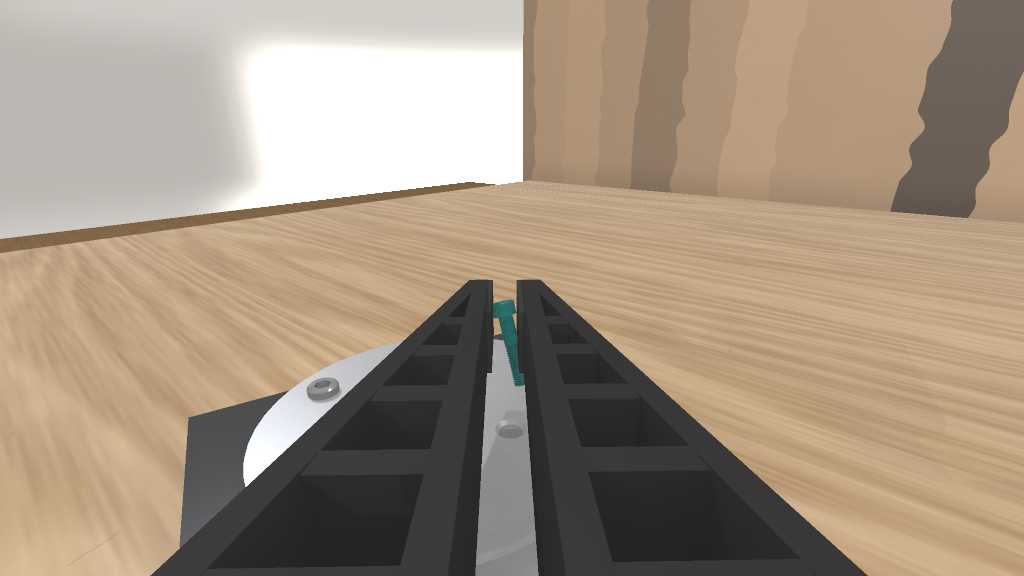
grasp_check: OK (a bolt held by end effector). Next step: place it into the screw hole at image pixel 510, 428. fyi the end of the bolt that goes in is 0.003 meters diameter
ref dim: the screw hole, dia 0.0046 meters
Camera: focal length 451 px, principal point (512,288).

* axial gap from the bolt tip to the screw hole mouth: 6.2 mm
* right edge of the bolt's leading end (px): (528,382)
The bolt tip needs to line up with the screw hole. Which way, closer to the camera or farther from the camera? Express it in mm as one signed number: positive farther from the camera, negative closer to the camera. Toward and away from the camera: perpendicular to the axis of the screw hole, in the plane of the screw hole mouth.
-5.9
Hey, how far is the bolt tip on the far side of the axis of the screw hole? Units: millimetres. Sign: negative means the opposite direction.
+5.9
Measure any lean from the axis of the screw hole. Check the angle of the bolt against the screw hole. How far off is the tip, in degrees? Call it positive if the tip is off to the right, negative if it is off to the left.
+13.5°
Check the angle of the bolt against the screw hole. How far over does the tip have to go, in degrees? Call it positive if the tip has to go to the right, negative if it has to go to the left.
-13.5°
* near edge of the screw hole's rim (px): (510,436)
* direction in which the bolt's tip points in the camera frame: [0.23, 0.97, 0.05]
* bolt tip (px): (521,384)
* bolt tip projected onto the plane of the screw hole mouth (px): (521,410)
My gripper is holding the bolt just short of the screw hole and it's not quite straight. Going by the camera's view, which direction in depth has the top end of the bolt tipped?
Away from the camera
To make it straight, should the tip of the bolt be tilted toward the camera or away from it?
The tip should be tilted 16.4° away from the camera.
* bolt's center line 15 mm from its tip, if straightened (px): (522,315)
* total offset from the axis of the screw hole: 6.3 mm
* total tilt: 21.1°
